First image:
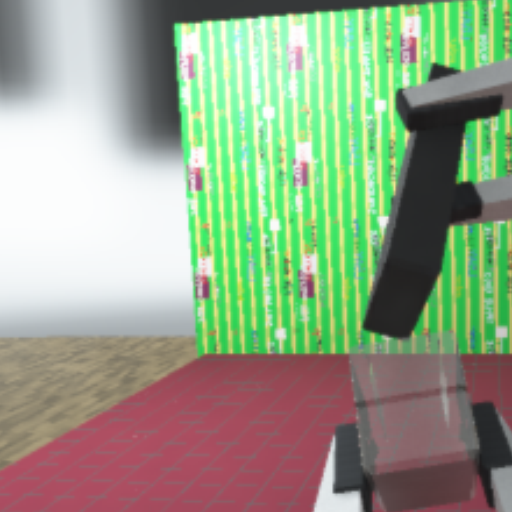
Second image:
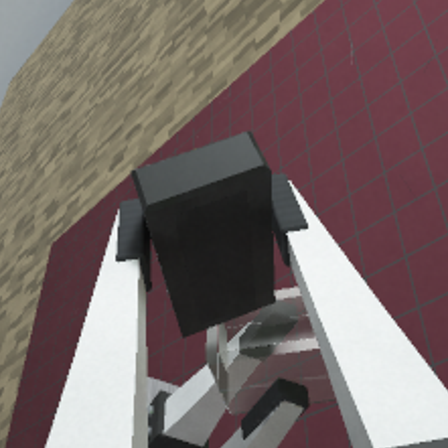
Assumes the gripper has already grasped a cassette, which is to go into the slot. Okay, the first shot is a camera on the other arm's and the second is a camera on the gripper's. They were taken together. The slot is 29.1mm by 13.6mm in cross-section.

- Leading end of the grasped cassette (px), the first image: [397, 305]
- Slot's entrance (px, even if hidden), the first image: [407, 373]
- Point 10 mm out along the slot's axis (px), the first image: [399, 330]
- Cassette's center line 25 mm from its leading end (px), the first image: [416, 217]
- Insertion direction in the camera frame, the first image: [0.13, 0.86, -0.49]
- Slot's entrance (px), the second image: [268, 322]
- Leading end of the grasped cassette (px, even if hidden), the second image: [222, 303]
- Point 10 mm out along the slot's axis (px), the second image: [260, 297]
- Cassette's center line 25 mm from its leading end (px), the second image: [215, 260]
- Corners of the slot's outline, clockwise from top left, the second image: [218, 310], [317, 293], [324, 335], [218, 351]
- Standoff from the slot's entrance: 10.9 mm
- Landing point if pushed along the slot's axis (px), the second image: [233, 329]
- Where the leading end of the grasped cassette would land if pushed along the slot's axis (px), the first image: [406, 354]
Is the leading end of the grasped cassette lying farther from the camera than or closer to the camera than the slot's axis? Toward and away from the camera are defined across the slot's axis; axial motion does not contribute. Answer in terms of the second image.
Farther
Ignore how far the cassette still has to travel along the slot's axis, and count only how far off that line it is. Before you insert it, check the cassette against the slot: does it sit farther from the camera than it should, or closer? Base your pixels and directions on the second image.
Farther
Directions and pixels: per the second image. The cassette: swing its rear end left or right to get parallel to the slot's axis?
Left
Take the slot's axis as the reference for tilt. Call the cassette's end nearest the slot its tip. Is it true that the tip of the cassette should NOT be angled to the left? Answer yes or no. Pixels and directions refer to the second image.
yes
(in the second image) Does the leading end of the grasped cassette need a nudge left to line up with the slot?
No
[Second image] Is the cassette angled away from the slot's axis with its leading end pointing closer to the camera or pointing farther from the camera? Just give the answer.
Farther
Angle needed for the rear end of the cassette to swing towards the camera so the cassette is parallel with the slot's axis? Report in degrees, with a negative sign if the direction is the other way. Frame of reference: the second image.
-20
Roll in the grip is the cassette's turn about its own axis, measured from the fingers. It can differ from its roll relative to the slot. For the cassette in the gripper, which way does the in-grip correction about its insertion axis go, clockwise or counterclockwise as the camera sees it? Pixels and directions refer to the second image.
clockwise
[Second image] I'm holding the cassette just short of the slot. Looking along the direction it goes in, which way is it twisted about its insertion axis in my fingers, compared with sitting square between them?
Counterclockwise
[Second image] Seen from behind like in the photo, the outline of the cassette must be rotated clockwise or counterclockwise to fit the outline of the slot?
clockwise
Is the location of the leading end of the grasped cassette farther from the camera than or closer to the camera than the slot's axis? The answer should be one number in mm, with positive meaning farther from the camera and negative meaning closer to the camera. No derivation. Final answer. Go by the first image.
-10.2
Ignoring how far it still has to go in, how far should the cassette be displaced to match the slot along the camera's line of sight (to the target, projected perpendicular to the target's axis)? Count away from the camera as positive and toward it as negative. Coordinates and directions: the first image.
+10.2 mm
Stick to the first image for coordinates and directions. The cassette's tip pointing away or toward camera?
toward
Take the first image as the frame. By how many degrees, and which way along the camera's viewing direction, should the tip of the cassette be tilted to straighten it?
11° away from the camera
